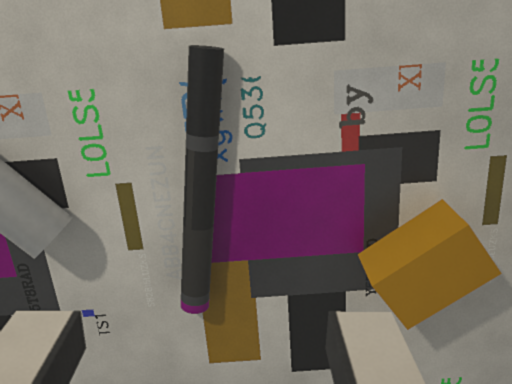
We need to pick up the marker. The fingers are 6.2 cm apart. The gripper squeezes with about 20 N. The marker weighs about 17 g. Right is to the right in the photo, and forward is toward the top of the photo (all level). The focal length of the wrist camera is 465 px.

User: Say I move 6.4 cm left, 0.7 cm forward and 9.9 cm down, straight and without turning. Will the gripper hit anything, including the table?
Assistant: No.

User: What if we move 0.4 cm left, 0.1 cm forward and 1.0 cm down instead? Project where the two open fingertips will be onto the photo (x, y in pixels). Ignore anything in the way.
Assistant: (81, 304) and (307, 305)

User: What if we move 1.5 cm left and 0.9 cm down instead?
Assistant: (38, 308) and (266, 309)

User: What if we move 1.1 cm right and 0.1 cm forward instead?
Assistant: (127, 326) and (369, 326)

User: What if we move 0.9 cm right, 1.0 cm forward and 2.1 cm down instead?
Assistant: (133, 255) and (347, 256)

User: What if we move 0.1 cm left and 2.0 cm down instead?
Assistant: (103, 286) and (314, 286)

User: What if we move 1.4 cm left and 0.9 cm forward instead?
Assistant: (21, 299) and (272, 299)

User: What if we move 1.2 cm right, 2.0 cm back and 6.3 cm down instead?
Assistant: (173, 269) and (329, 270)
